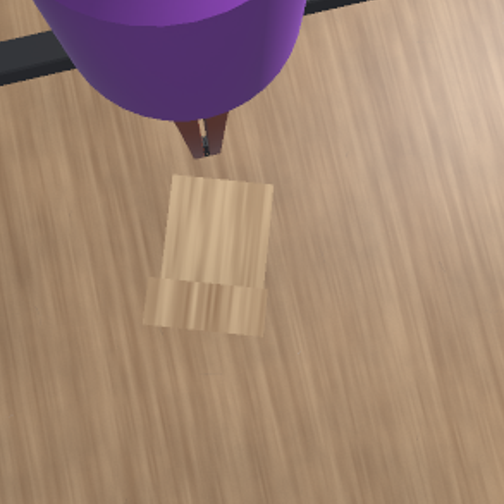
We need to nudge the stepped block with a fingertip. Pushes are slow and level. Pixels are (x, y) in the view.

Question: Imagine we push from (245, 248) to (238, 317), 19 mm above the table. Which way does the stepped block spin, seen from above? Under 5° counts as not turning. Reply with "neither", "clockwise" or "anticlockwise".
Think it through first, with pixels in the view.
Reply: In the view, it goes mostly down.
The center of mass is at (211, 278).
The push's line passes right of the center of mass.
Pushing down, right of the center of mass, turns it clockwise.
Answer: clockwise
